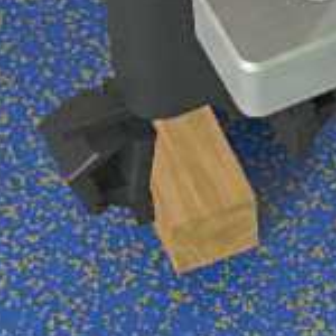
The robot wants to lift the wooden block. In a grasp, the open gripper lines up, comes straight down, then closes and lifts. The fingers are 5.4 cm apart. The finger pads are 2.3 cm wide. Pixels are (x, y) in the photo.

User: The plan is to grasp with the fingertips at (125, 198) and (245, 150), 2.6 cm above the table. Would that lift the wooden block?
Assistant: Yes.
